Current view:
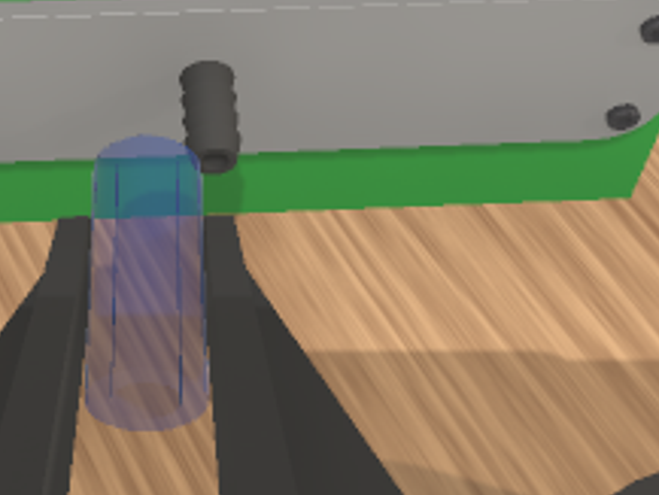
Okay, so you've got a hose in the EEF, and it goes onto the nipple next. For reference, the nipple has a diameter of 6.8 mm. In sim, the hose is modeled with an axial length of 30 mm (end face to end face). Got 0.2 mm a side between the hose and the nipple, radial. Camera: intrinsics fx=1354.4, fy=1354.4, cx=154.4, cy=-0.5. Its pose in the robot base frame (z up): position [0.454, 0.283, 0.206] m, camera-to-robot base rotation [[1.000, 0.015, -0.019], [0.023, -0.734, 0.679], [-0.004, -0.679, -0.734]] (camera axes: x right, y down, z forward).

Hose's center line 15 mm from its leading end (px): (146,278)
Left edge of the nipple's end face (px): (191,163)
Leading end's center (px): (147,168)

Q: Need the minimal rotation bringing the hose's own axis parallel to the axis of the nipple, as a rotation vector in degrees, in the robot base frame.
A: [3, 0, 2]
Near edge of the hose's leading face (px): (144,133)
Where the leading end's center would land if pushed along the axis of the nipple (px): (147,164)

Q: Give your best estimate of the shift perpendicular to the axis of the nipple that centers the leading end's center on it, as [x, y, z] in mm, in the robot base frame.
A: [7.8, 0.5, 0.0]

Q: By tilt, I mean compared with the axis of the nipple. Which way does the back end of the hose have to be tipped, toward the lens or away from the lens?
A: Away from the lens

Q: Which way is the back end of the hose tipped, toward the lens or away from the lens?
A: Toward the lens

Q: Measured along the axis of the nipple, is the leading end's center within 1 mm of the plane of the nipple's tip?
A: Yes

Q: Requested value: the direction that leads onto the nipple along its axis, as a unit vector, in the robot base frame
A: [-0.07, 1.00, 0.00]

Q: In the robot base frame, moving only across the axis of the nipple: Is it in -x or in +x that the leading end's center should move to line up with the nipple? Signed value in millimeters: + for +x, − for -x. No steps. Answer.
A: 7.8

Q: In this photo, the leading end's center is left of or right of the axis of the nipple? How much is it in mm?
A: 7.8 mm left

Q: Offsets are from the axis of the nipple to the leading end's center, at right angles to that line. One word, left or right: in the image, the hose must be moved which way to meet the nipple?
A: right
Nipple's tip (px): (214,161)
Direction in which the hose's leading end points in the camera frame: [0.00, -0.70, 0.72]
